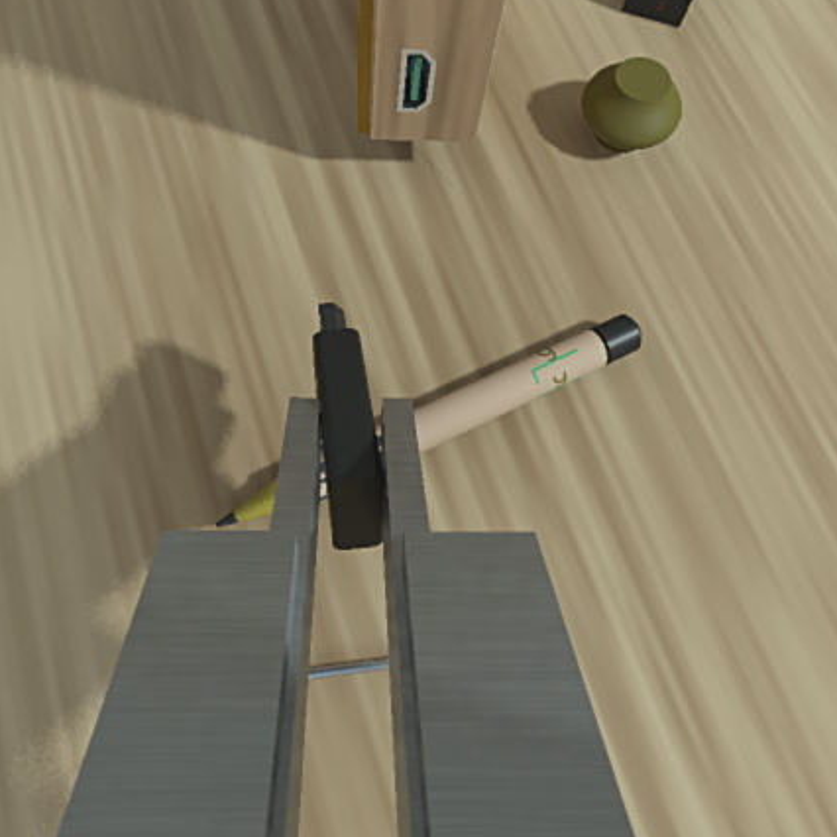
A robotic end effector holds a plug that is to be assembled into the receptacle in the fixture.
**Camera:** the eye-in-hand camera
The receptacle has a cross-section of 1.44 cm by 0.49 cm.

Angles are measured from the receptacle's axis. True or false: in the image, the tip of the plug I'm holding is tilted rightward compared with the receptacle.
False
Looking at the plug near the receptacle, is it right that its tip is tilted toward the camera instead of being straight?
No
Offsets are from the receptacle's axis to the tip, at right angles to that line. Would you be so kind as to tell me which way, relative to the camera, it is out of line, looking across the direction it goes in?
Away from the camera
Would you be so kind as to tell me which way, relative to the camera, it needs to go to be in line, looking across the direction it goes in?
Toward the camera
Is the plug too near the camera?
No
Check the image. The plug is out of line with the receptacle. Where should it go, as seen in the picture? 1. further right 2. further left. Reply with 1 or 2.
1
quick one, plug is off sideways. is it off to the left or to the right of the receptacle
to the left
